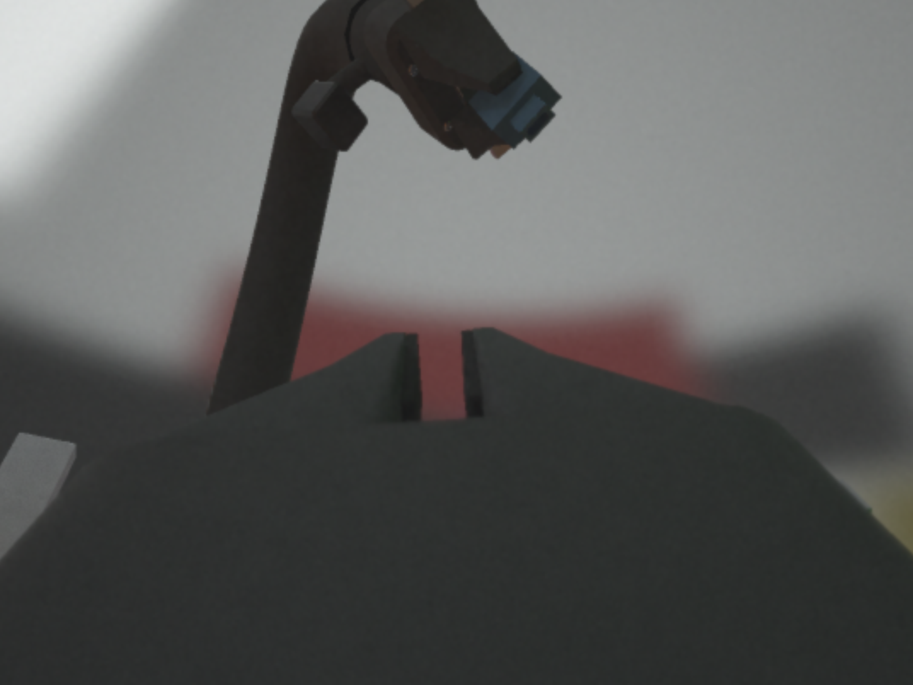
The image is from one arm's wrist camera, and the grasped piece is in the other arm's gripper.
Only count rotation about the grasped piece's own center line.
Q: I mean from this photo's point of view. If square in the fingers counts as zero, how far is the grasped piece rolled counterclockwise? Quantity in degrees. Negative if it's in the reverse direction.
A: 17
